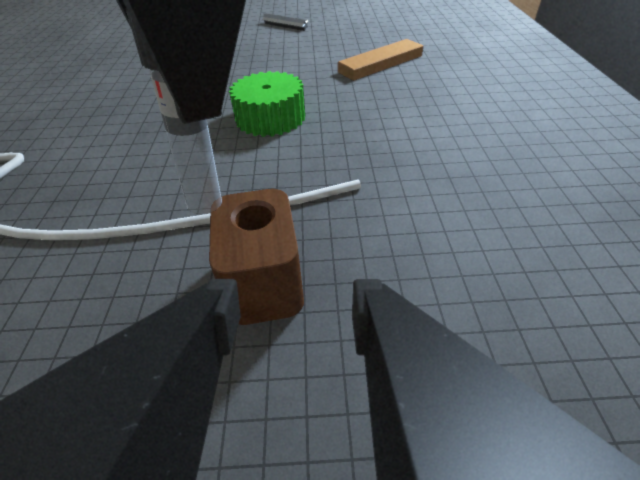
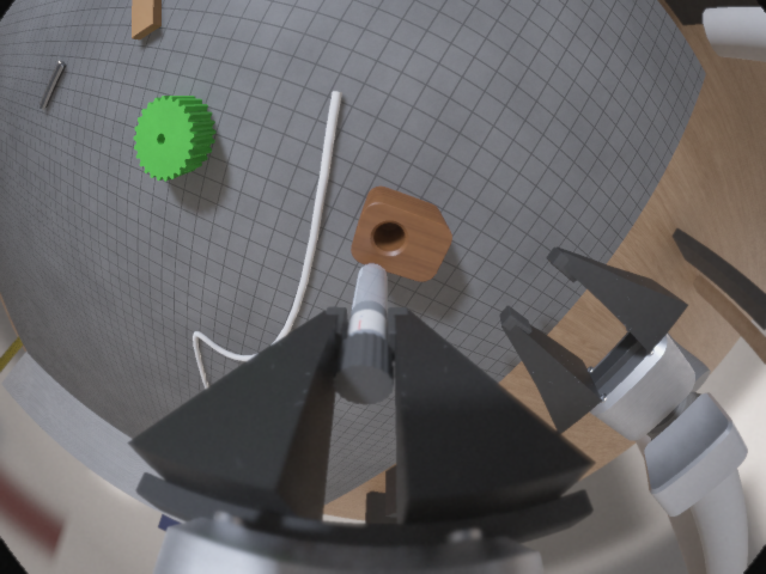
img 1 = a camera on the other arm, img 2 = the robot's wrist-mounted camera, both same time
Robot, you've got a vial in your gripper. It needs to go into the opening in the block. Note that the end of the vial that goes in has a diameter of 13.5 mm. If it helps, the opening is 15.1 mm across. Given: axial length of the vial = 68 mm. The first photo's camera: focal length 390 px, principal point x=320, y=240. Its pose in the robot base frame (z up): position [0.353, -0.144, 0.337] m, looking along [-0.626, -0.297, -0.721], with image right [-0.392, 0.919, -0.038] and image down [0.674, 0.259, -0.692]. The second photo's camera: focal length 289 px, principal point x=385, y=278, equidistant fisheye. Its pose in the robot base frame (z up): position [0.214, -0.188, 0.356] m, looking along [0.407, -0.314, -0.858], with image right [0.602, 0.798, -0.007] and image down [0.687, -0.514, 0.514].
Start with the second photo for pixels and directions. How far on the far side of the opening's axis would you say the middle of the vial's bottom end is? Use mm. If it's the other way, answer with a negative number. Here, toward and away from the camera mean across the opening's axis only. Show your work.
The second photo: tip at x=372, y=275, opening at x=389, y=238
The first photo: tip at x=204, y=204, opening at x=253, y=214
Let g be the gap along the axis, d the offset away from the second photo's camera, and s the offset to the right in the second photo
s ≈ -7.1 mm
In the second photo it looks 17.4 mm out along the axis: 0.39 g + 0.92 d + 0.06 s = 17.4
In the first photo it looks 7.7 mm out along the axis: 0.75 g - 0.14 d - 0.64 s = 7.7
Solving: g = 7.3 mm, d = 16.3 mm
So: 16.3

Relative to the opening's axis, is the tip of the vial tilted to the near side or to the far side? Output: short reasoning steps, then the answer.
If it were straight, the vial would be seen about 31° from end-on
It's seen about 26° from end-on
Its back end leans 31 - 26 = 5° to the near side, so its tip points to the far side
So: Far side

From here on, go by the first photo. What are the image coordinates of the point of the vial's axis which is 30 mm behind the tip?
x=188, y=135

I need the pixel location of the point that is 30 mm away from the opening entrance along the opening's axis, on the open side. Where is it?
x=239, y=151

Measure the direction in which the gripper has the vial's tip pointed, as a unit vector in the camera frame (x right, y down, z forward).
[-0.03, 0.71, 0.70]

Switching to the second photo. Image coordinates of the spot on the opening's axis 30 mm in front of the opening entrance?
x=389, y=270

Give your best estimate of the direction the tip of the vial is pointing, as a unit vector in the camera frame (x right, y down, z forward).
[0.00, -0.45, 0.89]

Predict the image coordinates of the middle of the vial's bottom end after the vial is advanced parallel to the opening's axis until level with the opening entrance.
x=373, y=268

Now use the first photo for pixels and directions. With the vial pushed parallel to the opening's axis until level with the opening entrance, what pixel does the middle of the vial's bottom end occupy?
x=209, y=217

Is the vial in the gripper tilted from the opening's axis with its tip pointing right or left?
Left

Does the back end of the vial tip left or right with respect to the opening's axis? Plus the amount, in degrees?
Right, 4°

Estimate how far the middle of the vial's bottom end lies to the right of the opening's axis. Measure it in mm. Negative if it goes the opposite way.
-17.2

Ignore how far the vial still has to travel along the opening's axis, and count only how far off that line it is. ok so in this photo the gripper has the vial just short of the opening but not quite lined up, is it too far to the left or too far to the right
too far to the left
